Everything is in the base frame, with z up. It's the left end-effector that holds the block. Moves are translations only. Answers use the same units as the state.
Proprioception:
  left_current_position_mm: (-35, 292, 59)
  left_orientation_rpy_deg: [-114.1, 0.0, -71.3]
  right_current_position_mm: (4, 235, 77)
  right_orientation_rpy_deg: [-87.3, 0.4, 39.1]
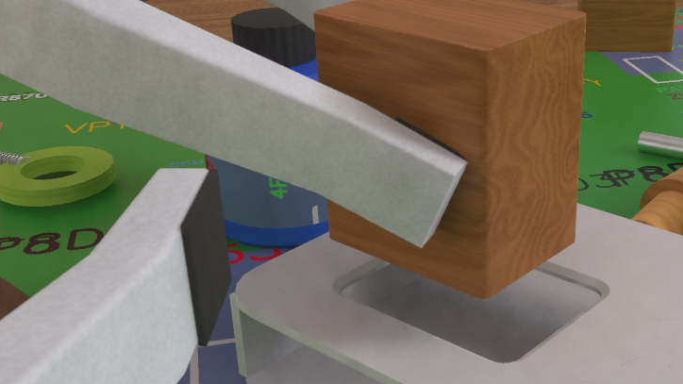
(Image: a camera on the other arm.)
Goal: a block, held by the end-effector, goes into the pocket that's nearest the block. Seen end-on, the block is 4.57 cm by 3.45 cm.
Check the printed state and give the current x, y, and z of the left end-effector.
(-35, 292, 59)
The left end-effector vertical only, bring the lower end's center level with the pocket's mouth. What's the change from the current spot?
(0, 0, -11)
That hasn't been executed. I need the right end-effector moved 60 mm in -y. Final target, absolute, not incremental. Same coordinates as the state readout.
(4, 175, 77)
